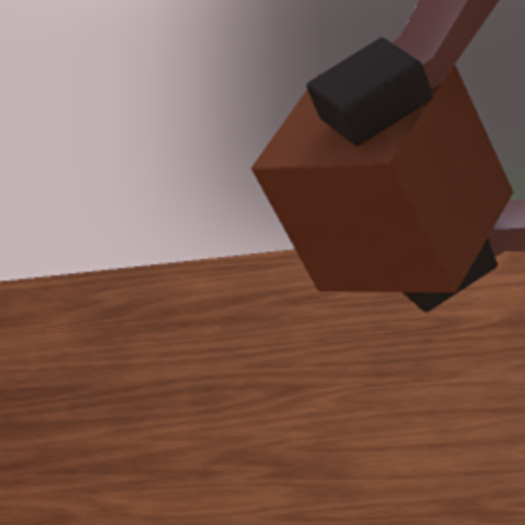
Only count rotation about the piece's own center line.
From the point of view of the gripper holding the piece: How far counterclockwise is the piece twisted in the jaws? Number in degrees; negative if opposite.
-5

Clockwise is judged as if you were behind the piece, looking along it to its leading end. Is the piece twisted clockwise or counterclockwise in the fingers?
clockwise
